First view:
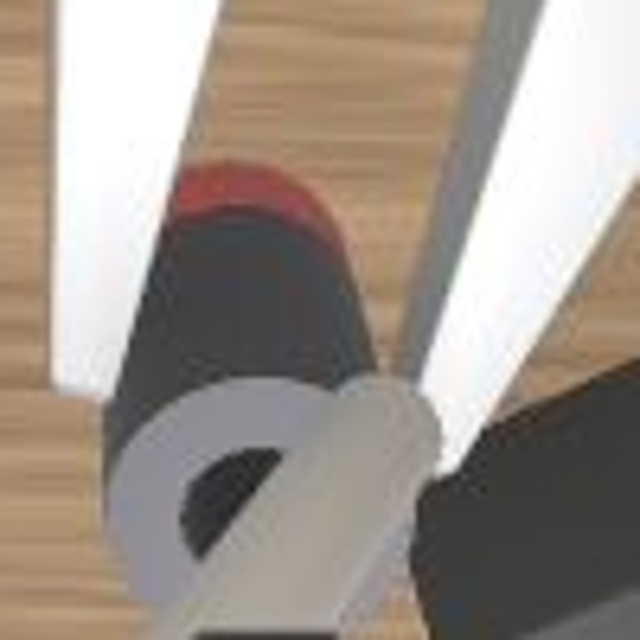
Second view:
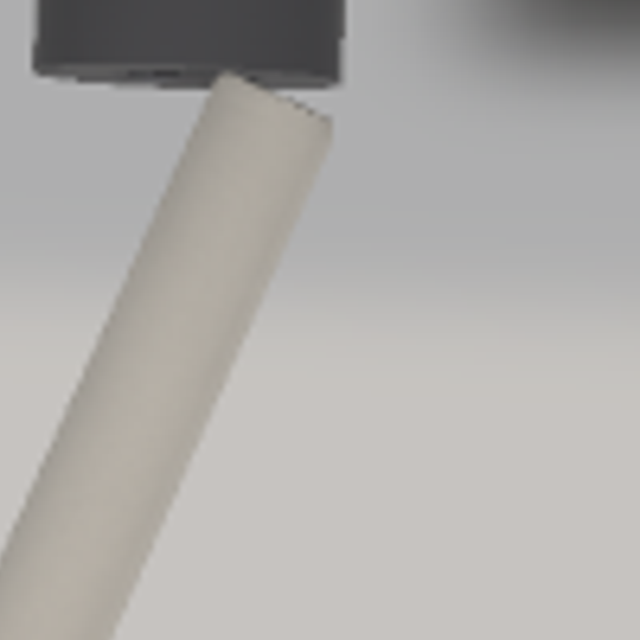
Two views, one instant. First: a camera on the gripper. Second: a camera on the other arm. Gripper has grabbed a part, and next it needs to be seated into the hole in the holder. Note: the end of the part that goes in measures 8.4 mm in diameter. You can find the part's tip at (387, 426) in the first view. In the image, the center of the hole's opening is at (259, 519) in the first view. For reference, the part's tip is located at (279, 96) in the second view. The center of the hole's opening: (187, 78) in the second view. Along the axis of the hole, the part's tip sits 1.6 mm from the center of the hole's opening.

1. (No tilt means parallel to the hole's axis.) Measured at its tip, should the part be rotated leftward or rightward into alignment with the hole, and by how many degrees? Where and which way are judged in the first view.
Leftward, 23°
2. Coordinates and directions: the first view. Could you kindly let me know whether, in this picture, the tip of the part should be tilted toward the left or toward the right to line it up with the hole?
The tip should be tilted toward the left.
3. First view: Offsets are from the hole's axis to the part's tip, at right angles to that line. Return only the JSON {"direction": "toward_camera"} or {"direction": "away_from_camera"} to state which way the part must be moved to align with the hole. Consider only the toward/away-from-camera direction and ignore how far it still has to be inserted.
{"direction": "away_from_camera"}
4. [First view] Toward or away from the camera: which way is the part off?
Toward the camera
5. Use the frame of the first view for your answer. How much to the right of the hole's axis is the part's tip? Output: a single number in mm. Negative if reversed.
10
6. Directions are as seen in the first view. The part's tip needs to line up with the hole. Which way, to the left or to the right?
Left
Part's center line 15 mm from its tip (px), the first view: (318, 523)
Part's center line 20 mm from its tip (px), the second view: (149, 388)
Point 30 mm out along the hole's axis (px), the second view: (168, 532)
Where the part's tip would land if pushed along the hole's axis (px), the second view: (280, 70)
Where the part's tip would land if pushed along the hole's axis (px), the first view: (384, 415)
